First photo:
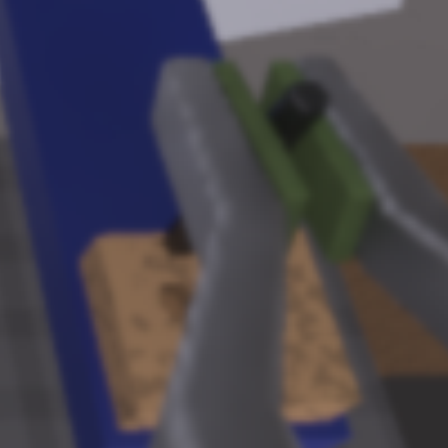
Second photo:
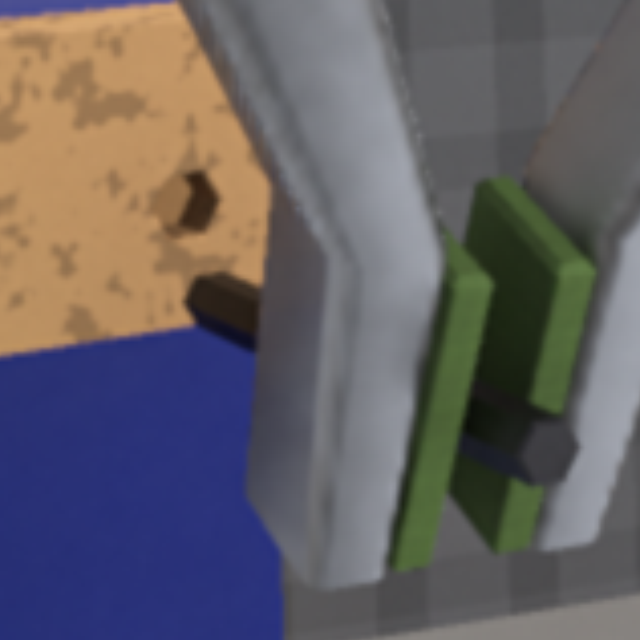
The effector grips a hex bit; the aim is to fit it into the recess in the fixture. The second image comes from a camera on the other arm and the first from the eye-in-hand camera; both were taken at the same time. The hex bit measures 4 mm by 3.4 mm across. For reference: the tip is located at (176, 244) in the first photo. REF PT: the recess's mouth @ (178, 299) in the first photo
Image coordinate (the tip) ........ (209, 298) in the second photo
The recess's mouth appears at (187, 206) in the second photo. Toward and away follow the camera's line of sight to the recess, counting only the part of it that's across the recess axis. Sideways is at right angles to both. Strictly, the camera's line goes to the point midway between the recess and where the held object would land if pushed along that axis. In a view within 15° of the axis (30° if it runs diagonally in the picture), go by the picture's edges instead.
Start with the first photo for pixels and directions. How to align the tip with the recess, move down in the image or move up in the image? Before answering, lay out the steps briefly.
Tip at (176, 244), recess at (178, 299)
Gap along the axis ≈ 3.5 mm
Pushed straight in, it lands at (168, 253)
Its miss has a component of 46.6 px up in the image
Scale that way ≈ 8.54 px/mm
Offset = 46.6 / 8.54 = 5.5 mm
Answer: Down

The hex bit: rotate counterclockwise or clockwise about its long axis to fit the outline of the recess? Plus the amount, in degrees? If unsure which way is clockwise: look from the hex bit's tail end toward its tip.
2 deg counterclockwise

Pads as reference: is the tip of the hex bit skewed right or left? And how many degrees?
0 deg
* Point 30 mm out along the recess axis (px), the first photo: (266, 211)
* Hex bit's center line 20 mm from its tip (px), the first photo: (231, 183)
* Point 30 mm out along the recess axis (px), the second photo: (402, 290)
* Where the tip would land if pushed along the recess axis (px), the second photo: (187, 288)
